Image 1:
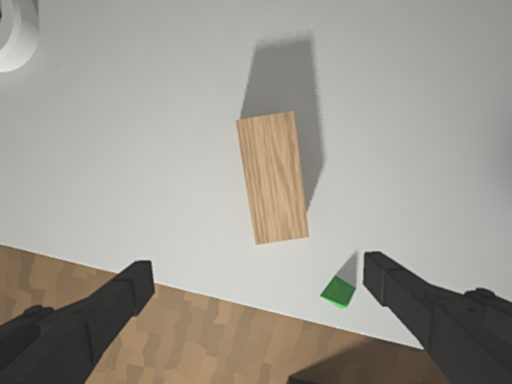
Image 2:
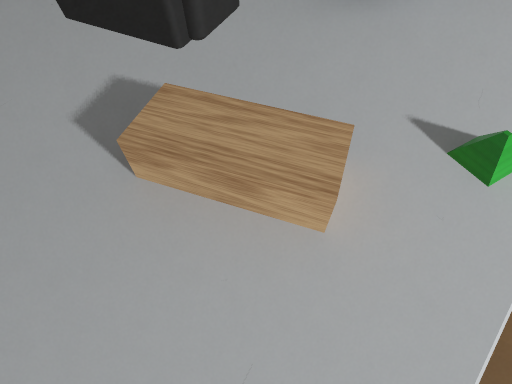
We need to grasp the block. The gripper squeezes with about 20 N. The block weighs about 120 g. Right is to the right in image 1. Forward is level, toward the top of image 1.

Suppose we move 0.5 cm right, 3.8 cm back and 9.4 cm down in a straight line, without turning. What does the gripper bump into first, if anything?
Nothing
